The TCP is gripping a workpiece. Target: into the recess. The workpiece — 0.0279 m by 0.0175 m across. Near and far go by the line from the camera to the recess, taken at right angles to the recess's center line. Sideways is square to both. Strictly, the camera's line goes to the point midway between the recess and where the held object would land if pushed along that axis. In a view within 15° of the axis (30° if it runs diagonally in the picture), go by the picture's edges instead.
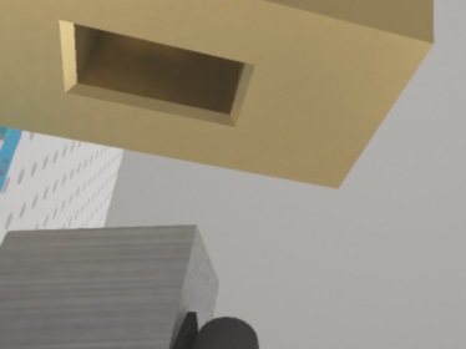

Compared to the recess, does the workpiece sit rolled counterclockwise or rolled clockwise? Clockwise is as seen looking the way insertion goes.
counterclockwise

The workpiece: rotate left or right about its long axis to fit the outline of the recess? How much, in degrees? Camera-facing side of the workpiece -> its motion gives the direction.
right, 20 deg

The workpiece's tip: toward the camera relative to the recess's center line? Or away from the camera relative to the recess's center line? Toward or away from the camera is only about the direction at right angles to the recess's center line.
toward

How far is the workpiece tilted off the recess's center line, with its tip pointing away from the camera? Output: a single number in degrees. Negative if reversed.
9

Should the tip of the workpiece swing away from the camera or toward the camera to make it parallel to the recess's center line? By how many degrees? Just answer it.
toward, 9 deg

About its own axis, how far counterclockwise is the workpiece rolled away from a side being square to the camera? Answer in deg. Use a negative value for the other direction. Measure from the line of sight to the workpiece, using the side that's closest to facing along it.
25

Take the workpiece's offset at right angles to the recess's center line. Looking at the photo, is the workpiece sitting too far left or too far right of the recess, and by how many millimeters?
Too far right, 3.1 mm

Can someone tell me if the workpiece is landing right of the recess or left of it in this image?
It's landing right of it.

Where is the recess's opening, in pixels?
[156, 79]

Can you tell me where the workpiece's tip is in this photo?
[120, 256]

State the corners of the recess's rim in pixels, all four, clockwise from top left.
[70, 28], [244, 68], [228, 121], [73, 89]

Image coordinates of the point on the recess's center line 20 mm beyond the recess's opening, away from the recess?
[126, 172]

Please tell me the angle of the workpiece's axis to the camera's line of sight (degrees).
62 deg

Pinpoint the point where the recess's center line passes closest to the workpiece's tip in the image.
[98, 257]

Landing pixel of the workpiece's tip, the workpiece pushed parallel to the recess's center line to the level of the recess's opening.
[175, 77]
